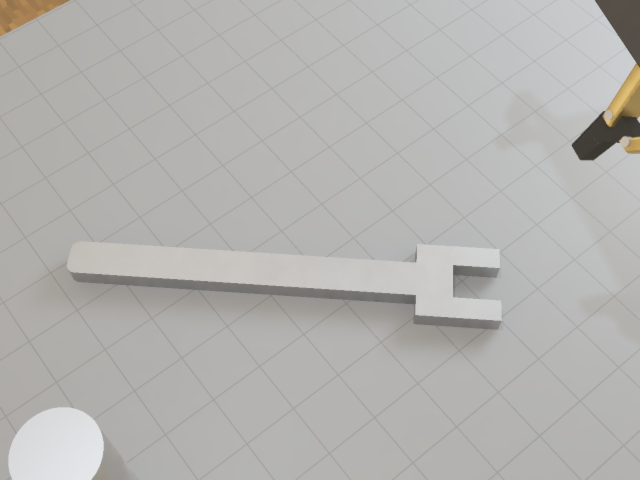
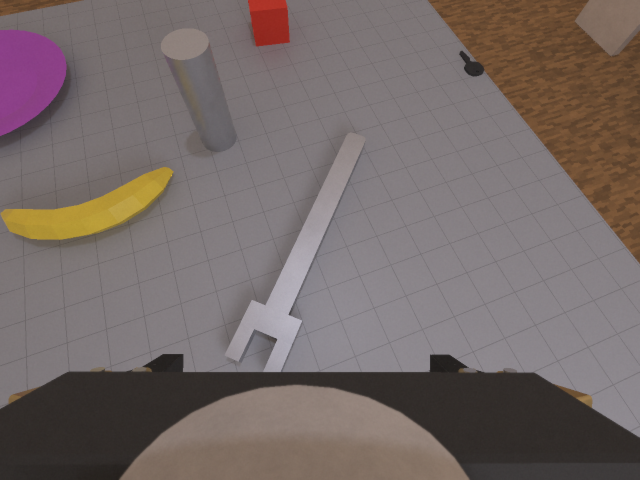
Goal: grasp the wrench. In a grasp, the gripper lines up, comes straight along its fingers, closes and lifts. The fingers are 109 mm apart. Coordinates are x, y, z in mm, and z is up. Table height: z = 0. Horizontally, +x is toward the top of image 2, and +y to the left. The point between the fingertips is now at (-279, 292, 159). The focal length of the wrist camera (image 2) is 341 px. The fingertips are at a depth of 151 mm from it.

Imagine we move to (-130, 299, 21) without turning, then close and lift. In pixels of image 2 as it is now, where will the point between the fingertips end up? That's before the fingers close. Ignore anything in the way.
(304, 216)

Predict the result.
The fingers miss it, and close on air.
